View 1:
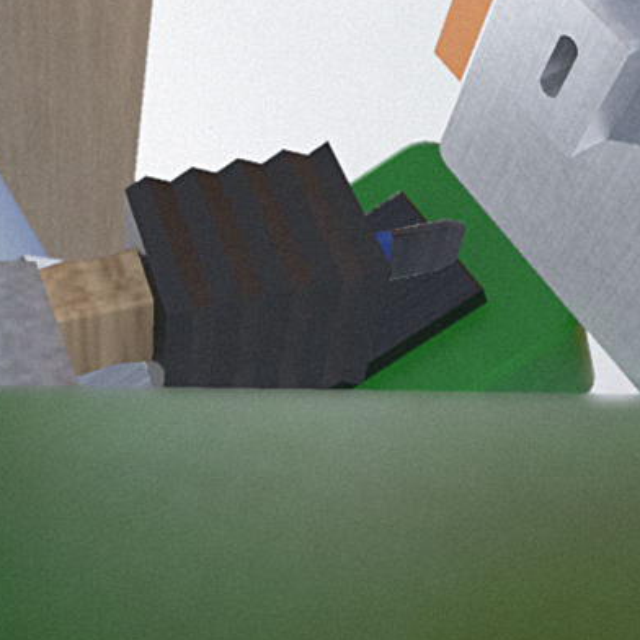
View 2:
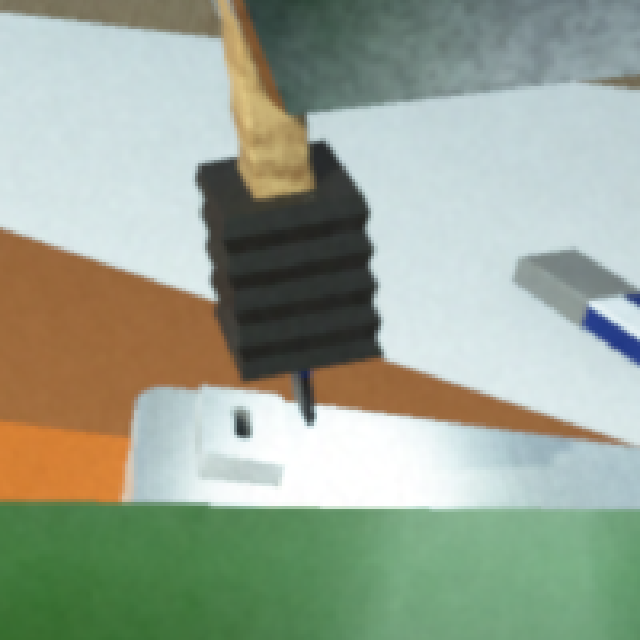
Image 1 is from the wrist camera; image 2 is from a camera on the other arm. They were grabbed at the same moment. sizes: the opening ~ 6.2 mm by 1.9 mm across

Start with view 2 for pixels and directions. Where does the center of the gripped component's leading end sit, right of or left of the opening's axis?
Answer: right
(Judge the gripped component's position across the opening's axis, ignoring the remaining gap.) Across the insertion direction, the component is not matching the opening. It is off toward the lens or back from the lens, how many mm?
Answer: Toward the lens, 10.4 mm.
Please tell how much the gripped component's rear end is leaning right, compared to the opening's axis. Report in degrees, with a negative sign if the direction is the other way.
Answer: -15.8
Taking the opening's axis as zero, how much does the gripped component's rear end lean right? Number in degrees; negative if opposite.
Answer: -15.8
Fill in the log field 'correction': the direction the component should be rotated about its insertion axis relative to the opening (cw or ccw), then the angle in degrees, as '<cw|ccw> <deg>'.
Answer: cw 8.7
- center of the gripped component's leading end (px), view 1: x=458, y=241
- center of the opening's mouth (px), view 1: x=558, y=67
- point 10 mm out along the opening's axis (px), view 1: x=439, y=125
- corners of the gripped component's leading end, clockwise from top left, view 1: x=461, y=220, x=466, y=228, x=455, y=263, x=450, y=254
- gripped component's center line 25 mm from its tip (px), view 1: x=131, y=307
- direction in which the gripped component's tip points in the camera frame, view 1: [0.98, -0.19, 0.07]
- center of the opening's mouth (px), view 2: x=242, y=422
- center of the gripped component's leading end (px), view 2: x=306, y=416
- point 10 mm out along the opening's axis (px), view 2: x=258, y=336
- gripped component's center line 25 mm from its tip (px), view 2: x=275, y=167
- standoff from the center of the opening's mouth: 8.4 mm
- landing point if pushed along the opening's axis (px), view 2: x=290, y=491
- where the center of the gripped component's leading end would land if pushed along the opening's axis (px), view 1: x=549, y=195
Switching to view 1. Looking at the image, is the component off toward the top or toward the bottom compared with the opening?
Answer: It's off toward the bottom of the image.
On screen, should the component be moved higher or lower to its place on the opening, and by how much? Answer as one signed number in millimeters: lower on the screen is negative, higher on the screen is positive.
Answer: +7.9 mm
